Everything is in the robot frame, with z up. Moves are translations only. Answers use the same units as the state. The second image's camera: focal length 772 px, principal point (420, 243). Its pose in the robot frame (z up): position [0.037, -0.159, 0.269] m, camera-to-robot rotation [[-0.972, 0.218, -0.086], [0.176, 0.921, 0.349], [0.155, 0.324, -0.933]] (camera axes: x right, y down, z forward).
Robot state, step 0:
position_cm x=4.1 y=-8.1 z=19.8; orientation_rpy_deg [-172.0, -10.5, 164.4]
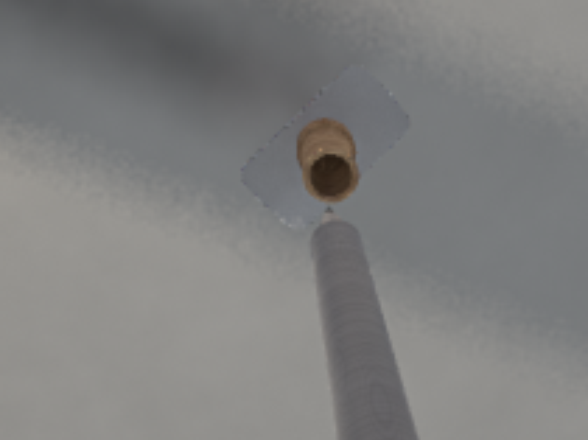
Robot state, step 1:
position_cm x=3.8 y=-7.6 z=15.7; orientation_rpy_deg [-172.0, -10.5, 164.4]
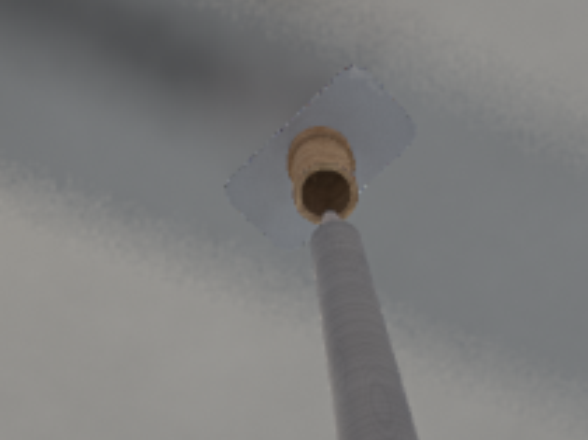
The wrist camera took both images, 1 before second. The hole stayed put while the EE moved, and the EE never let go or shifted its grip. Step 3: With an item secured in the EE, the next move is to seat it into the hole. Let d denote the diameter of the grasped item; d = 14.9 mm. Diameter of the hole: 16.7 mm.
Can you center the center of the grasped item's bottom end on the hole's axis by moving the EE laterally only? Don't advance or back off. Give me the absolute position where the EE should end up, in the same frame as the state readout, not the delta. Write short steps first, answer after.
Now at x=3.8 y=-7.6 z=15.7
Move by x=0.0 y=-0.2 z=0.0
x: 3.8 + 0.0 = 3.8
y: -7.6 - 0.2 = -7.8
z: 15.7 + 0.0 = 15.7
Final answer: x=3.8 y=-7.8 z=15.7
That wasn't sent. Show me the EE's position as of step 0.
x=4.1 y=-8.1 z=19.8
